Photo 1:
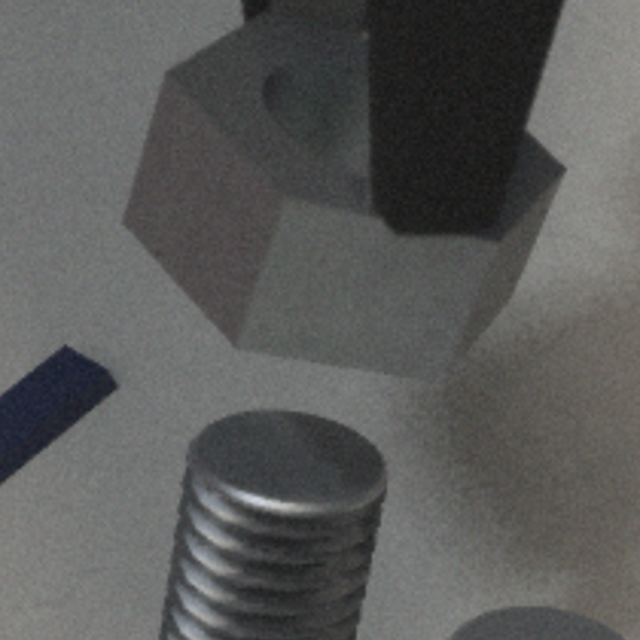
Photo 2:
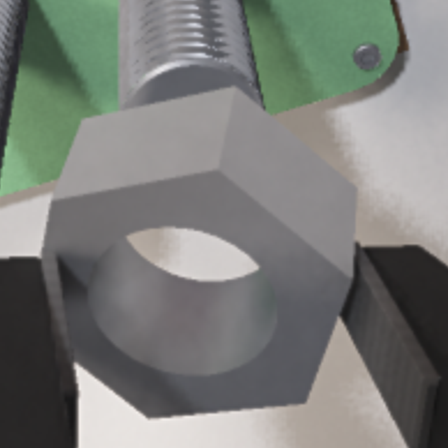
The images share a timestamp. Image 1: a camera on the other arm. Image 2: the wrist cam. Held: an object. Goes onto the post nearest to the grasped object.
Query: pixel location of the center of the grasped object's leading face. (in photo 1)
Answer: (326, 266)
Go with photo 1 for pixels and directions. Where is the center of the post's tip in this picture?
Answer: (292, 455)
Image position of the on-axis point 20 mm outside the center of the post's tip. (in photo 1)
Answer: (331, 238)
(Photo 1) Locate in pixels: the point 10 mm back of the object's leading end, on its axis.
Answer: (363, 162)
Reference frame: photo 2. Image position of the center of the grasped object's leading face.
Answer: (200, 212)
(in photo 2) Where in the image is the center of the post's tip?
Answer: (192, 125)
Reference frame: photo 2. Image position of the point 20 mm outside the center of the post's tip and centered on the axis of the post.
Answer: (202, 226)
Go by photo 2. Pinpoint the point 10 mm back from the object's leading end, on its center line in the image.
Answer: (186, 278)
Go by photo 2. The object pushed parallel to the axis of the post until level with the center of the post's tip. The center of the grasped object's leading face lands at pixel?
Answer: (192, 125)
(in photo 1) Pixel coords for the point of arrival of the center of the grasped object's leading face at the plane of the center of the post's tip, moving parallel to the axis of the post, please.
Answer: (292, 455)
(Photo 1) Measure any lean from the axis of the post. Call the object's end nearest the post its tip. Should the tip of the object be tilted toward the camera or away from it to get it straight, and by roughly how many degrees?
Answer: Toward the camera, 8°
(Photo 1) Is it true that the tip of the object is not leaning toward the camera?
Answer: Yes
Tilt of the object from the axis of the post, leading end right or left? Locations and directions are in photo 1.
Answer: left
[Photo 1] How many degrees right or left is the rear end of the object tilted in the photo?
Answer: 7° right.
